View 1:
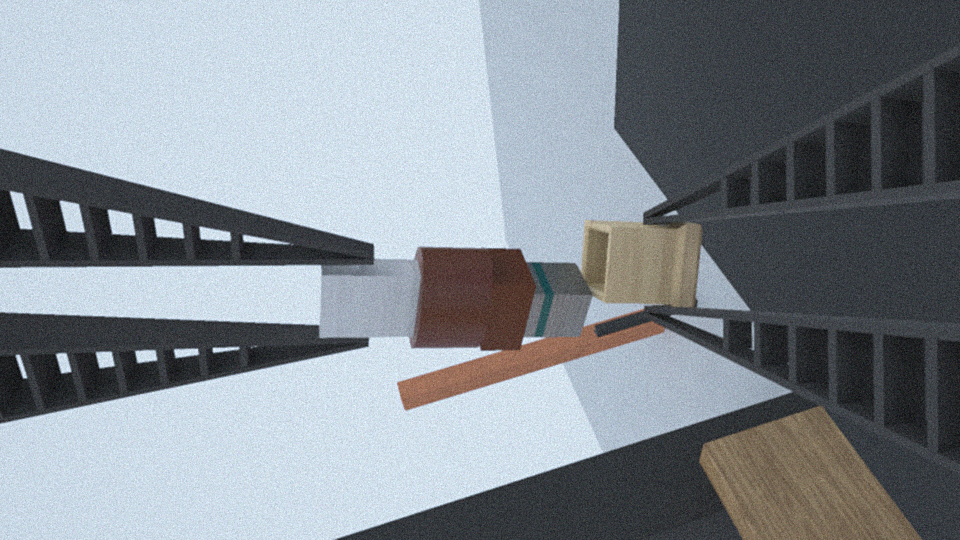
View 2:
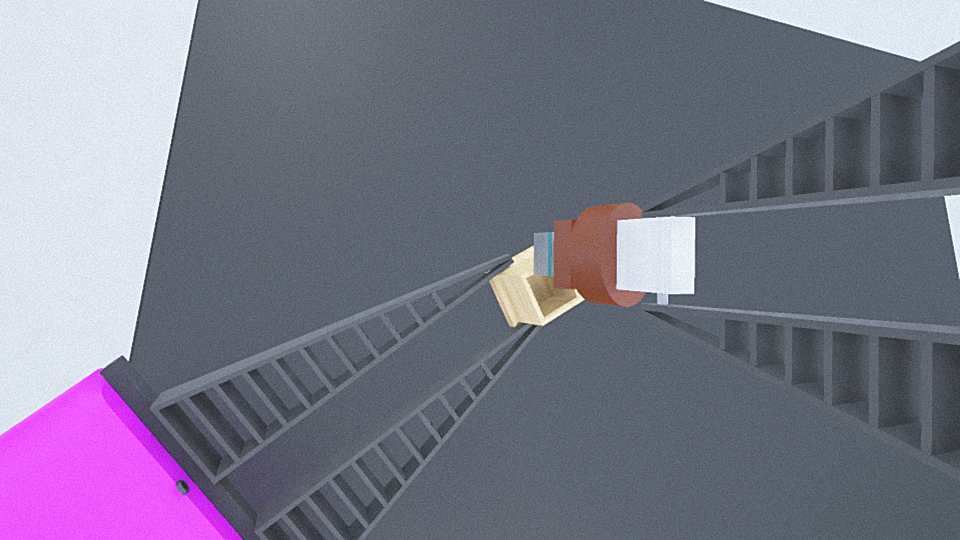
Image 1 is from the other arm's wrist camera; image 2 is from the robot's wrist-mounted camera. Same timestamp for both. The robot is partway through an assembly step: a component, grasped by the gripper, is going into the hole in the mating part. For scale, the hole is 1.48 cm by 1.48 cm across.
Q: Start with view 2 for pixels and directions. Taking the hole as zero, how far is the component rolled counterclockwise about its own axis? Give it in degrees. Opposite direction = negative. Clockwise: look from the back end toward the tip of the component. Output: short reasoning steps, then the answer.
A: Across its tip, its midline runs from (551, 273) to (551, 234)
Matched to the hole, that would run from (558, 271) to (543, 236)
So it's rolled about 27° clockwise
Answer: -27

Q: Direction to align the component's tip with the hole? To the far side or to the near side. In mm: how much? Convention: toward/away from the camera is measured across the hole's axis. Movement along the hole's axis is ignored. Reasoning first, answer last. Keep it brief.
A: View 2: tip at (551, 254), hole at (553, 287)
View 1: tip at (578, 299), hole at (594, 259)
Let g be the gap along the axis, d the offset away from view 2's camera, and s the offset downward in view 2
s ≈ -11.2 mm
In view 2 it looks -1.4 mm out along the axis: 0.52 g + 0.85 d + 0.04 s = -1.4
In view 1 it looks 3.7 mm out along the axis: 0.93 g + 0.29 d - 0.21 s = 3.7
Solving: g = 2.2 mm, d = -2.5 mm
Answer: far side, 2.5 mm

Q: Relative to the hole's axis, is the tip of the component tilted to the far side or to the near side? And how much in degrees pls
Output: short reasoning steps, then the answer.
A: Tip at (551, 254)
50 mm back along its center line: (643, 255)
If it were straight, that would be at (649, 251)
The difference has a component of 5.5 px to the near side
At about 3.03 px/mm, that's 5.5 / 3.03 = 1.8 mm
Its back end leans asin(1.8 / 50) = 2° that way, so its tip points to the far side
Answer: far side, 2°

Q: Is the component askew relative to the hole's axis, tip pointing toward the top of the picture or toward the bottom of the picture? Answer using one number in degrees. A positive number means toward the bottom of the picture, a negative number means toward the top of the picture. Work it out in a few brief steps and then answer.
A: Tip at (551, 254)
50 mm back along its center line: (643, 255)
If it were straight, that would be at (649, 251)
The difference has a component of 3.3 px toward the bottom of the picture
At about 3.78 px/mm, that's 3.3 / 3.78 = 0.9 mm
Its back end leans asin(0.9 / 50) = 1° that way, so its tip points toward the top of the picture
Answer: -1
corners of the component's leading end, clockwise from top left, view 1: (577, 264), (592, 295), (580, 335), (566, 303)
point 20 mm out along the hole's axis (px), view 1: (518, 257)
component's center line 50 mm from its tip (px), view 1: (386, 298)
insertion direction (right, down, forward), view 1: [0.98, 0.02, 0.20]
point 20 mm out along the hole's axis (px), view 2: (587, 289)
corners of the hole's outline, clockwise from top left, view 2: (527, 278), (561, 258), (578, 296), (544, 317)
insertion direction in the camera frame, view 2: [-0.43, -0.01, 0.90]
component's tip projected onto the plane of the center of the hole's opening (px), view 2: (547, 254)
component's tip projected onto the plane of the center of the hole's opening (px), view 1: (586, 299)
